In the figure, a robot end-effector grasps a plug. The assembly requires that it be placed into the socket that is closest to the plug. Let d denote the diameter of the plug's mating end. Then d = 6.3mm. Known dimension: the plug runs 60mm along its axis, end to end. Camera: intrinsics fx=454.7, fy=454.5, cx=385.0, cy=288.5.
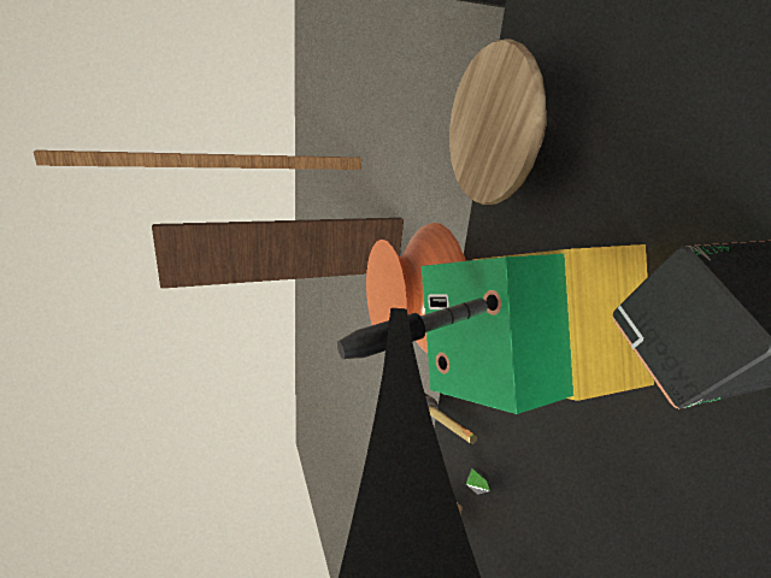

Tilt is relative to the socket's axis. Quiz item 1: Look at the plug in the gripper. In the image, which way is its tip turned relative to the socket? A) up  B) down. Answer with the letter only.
A
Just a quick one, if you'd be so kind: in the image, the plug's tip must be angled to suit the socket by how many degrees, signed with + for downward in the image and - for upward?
+8°
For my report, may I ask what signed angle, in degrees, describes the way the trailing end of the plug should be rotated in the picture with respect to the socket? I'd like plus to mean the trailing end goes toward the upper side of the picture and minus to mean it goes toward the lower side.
+8°
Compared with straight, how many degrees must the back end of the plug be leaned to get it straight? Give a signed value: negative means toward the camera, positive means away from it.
-7°
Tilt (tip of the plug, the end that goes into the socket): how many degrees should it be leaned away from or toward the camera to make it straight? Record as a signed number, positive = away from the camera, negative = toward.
7°
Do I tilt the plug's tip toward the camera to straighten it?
No.
